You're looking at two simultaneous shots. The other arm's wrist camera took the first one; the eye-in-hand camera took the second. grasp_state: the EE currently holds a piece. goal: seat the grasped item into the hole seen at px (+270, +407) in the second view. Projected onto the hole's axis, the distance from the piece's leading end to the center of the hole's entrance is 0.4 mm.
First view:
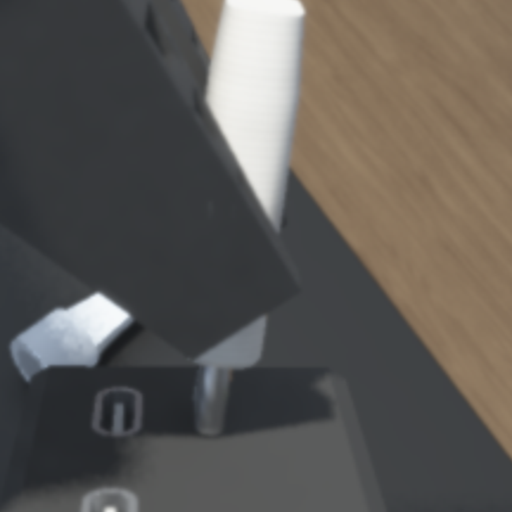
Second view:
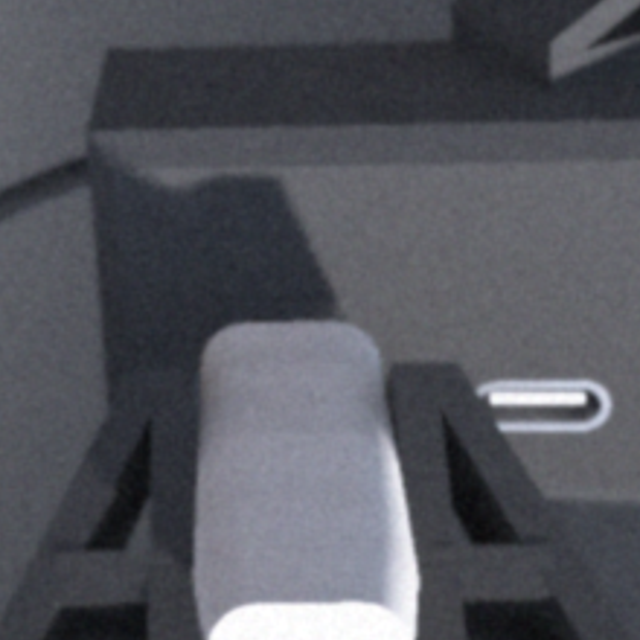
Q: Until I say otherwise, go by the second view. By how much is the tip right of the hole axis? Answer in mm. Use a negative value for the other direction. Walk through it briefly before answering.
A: Tip at [286, 317], hole at [270, 407]
Gap along the axis ≈ 0.4 mm
Pushed straight in, it lands at [286, 313]
Its miss has a component of 16.1 px right
Scale that way ≈ 14.0 px/mm
Offset = 16.1 / 14.0 = 1.2 mm
Answer: +1.2
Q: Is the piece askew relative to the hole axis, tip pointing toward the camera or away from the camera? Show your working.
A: If it were straight, the piece would be seen about 33° from end-on
It's seen about 27° from end-on
Its rear end leans 33 - 27 = 6° toward the camera, so its tip points away from the camera
Answer: Away
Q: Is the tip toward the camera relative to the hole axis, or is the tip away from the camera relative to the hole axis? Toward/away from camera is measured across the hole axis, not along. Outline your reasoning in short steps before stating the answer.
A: The second view: tip at [286, 317], hole at [270, 407]
The first view: tip at [207, 414], hole at [118, 411]
Let g be the gap along the axis, d the offset away from the second view's camera, and s the offset to the right in the second view
s ≈ 1.2 mm
In the second view it looks -6.1 mm out along the axis: 0.59 g + 0.81 d - 0.01 s = -6.1
In the first view it looks -0.3 mm out along the axis: 0.91 g + 0.03 d - 0.42 s = -0.3
Solving: g = 0.5 mm, d = -7.9 mm
Answer: Toward
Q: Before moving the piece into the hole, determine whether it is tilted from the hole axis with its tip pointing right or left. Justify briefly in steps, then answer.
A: Tip at [286, 317]
30 mm back along its center line: [305, 582]
If it were straight, that would be at [288, 634]
The difference has a component of 16.2 px right
At about 18.86 px/mm, that's 16.2 / 18.86 = 0.9 mm
Its rear end leans asin(0.9 / 30) = 2° that way, so its tip points left
Answer: Left
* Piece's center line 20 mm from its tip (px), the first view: [237, 195]
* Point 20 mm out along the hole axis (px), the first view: [117, 191]
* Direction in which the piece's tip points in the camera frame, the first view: [-0.11, 0.94, 0.31]
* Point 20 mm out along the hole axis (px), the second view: [268, 609]
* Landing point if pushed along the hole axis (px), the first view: [207, 419]
